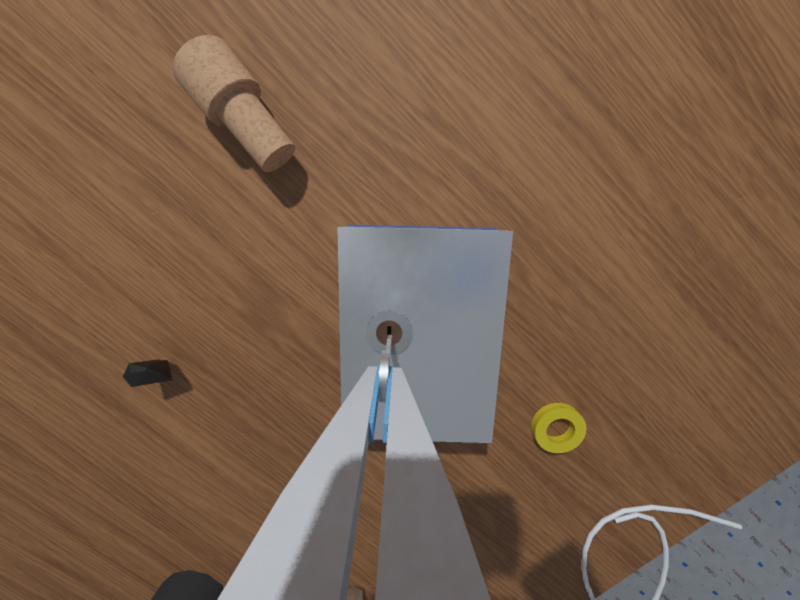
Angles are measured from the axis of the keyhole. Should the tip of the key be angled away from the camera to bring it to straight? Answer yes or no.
yes

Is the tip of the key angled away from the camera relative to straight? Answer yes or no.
no
